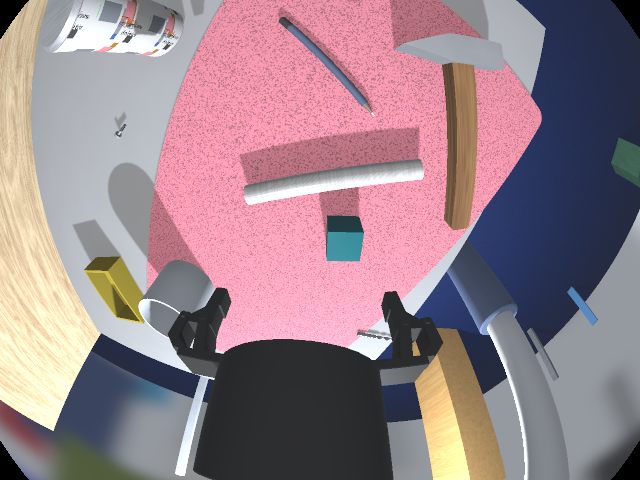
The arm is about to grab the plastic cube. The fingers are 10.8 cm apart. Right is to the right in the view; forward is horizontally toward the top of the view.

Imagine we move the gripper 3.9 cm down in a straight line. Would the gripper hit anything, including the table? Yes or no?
No
